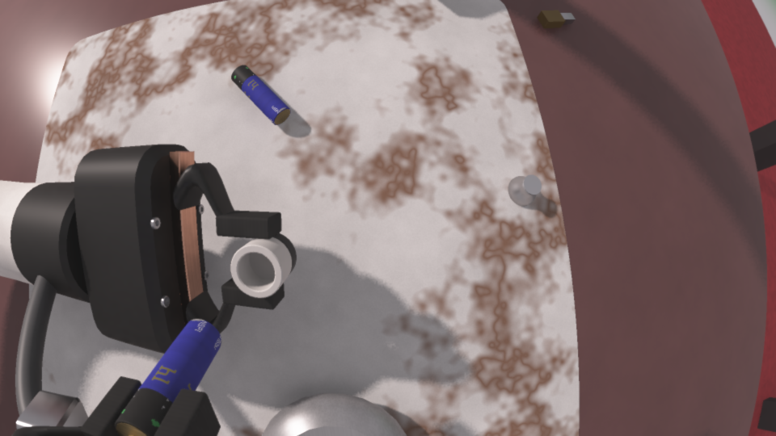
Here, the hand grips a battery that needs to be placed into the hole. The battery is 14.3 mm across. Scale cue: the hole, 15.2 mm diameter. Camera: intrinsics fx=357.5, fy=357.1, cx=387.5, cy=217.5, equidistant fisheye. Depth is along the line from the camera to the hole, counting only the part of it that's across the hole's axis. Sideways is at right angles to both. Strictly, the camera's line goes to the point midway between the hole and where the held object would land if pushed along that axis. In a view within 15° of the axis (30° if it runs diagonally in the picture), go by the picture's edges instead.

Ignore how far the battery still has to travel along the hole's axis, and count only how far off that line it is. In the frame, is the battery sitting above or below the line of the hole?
Below
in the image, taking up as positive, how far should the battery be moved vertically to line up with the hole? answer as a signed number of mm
+2.5 mm
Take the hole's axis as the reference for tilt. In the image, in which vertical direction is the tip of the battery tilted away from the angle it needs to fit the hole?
Up
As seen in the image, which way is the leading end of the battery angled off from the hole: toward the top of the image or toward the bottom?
top
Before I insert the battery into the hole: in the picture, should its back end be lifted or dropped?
Lifted
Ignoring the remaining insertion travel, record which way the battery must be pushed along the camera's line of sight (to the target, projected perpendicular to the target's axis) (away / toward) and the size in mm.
Toward, 22.8 mm
